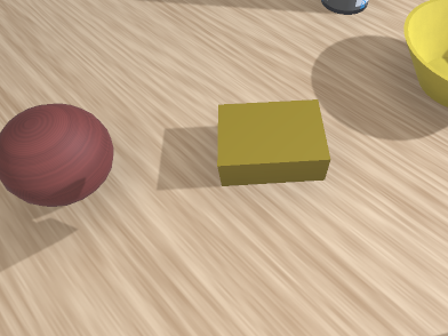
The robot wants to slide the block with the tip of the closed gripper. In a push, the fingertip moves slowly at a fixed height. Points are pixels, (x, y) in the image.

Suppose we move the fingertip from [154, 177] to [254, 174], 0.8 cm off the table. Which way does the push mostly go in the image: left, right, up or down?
right

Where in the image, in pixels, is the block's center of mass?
[270, 141]

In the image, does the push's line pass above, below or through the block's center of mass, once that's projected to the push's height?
Below it

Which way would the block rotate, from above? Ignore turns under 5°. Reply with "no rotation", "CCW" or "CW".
CCW
